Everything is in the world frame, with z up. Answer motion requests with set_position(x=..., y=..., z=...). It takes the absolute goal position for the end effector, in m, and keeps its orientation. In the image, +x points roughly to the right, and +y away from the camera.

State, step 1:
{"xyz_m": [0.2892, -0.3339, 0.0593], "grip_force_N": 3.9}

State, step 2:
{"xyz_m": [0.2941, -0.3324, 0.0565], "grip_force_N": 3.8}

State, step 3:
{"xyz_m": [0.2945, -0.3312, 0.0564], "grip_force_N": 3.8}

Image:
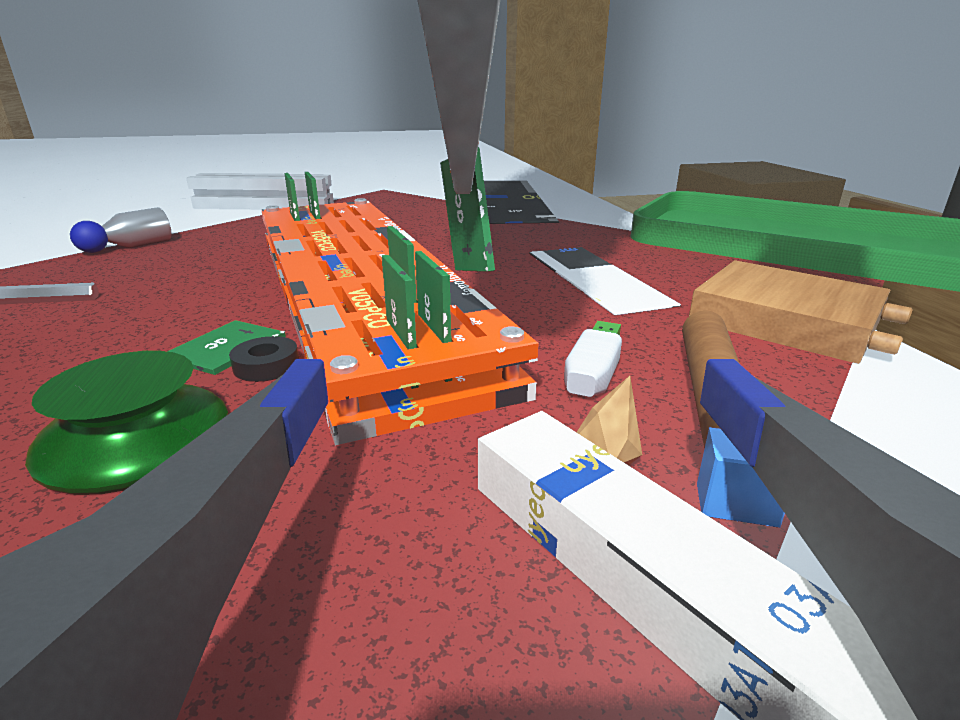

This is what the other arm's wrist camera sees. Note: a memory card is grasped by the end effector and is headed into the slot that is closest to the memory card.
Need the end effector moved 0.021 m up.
set_position(x=0.2945, y=-0.3312, z=0.0774)
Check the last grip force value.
3.8 N
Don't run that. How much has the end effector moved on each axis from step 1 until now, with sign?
[0.0053, 0.0027, -0.0029]
